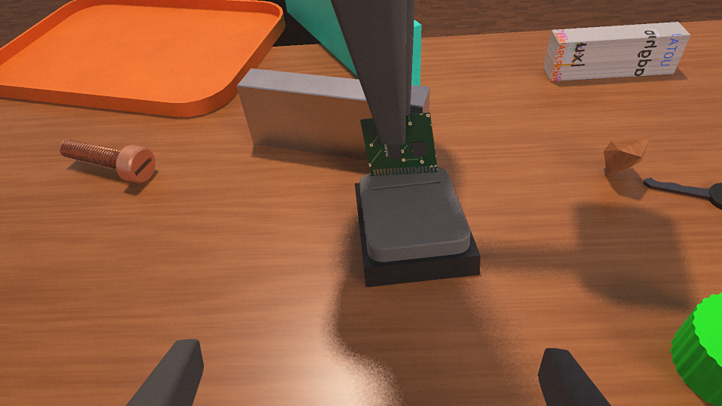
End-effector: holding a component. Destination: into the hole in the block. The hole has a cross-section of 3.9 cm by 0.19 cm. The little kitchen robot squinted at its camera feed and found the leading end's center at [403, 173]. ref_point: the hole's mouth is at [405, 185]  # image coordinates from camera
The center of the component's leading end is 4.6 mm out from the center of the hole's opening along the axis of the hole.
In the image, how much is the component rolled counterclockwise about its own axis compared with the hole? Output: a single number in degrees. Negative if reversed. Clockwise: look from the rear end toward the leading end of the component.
-20

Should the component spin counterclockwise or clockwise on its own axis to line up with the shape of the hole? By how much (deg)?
counterclockwise, 20 deg

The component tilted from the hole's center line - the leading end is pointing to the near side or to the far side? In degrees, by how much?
near side, 12 deg

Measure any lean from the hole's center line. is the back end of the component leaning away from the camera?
yes

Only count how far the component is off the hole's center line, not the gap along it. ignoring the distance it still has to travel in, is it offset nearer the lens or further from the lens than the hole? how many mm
further from the lens, 5 mm

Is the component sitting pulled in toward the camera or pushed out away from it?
Pushed out away from the camera, 5 mm.

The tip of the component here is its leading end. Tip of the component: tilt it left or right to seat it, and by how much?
Left by 7°

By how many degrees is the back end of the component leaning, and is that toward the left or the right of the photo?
7°, toward the left.
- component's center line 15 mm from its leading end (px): [399, 148]
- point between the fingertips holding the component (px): [396, 139]
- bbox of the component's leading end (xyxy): [371, 171, 437, 176]
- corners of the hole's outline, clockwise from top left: [370, 188], [439, 180], [440, 182], [371, 190]
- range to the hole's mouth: 27.7 cm
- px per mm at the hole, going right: 1.8
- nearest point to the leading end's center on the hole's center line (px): [405, 178]
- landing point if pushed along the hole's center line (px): [404, 180]
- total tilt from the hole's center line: 14 deg
